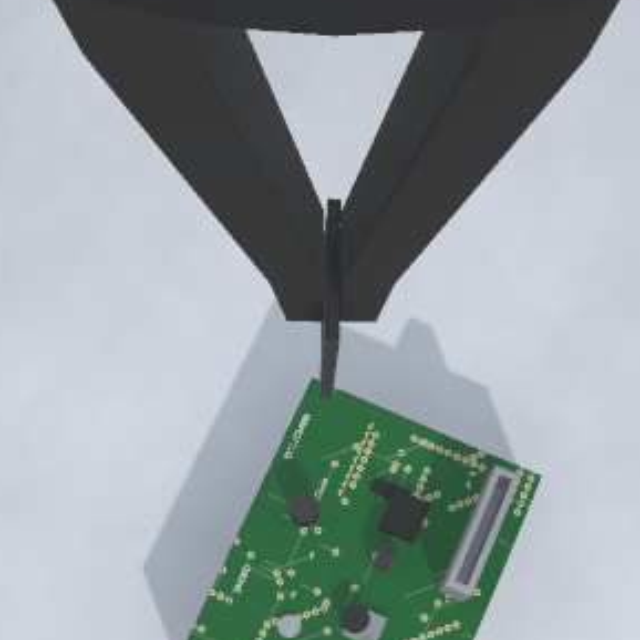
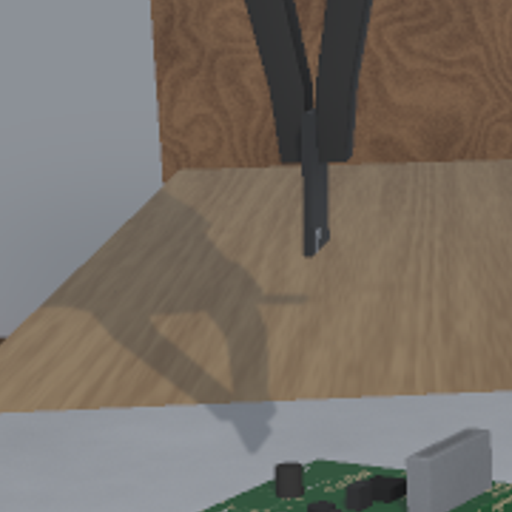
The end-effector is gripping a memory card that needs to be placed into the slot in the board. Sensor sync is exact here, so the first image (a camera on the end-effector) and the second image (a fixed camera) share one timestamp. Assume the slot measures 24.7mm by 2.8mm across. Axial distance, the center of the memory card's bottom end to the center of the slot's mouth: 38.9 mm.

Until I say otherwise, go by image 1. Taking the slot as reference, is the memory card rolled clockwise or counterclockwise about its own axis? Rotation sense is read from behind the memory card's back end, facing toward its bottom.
counterclockwise

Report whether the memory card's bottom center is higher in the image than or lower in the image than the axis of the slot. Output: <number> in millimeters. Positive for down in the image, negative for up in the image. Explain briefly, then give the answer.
Bottom at [326, 333], slot at [484, 529]
Gap along the axis ≈ 38.9 mm
Pushed straight in, it lands at [326, 389]
Its miss has a component of 141.5 px up in the image
Scale that way ≈ 4.64 px/mm
Offset = 141.5 / 4.64 = 30.5 mm
Answer: -30.5

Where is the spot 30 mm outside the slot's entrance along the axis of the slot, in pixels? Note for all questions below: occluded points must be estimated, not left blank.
[505, 506]

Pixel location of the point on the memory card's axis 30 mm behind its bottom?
[332, 273]

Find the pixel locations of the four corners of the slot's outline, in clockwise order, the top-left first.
[500, 474], [512, 479], [467, 586], [455, 580]

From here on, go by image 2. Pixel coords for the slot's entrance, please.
[449, 442]

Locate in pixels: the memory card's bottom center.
[316, 248]

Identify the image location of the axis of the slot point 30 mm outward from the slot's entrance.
[445, 309]

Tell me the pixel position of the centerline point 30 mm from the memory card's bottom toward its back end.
[314, 118]

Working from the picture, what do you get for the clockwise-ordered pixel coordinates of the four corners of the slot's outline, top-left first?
[416, 455], [470, 429], [481, 430], [427, 456]

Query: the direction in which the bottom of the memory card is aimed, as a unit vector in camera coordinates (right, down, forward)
[0.00, 0.96, 0.28]

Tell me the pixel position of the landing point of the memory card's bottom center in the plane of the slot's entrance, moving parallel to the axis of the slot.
[324, 410]
